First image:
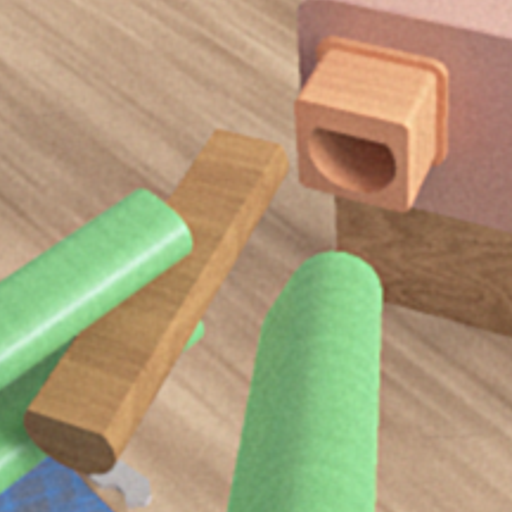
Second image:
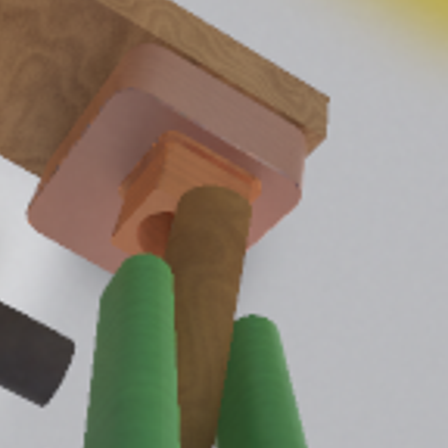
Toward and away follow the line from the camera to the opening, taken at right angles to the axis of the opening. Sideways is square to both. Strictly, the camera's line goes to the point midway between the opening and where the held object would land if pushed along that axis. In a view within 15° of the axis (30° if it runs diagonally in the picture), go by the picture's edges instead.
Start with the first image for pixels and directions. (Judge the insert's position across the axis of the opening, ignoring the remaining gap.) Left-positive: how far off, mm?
17.4 mm

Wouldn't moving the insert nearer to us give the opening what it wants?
Yes

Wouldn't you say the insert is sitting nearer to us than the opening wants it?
No

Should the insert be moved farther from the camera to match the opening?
No
